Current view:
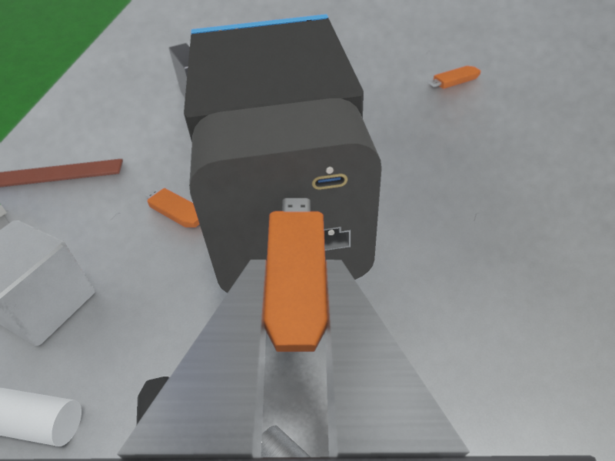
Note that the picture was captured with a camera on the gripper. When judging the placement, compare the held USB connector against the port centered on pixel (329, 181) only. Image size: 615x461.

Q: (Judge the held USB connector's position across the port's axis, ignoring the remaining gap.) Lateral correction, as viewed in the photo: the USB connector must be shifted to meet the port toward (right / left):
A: Right
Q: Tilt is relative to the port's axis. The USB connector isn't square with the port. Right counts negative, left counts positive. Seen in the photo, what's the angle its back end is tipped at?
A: 9°
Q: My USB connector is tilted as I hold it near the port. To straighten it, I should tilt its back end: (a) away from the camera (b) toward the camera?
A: b
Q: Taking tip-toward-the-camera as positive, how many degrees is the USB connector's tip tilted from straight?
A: 5 degrees
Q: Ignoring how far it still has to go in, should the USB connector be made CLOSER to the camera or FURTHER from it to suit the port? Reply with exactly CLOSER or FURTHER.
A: CLOSER
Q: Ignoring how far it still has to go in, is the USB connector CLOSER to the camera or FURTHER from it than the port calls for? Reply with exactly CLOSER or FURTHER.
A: FURTHER
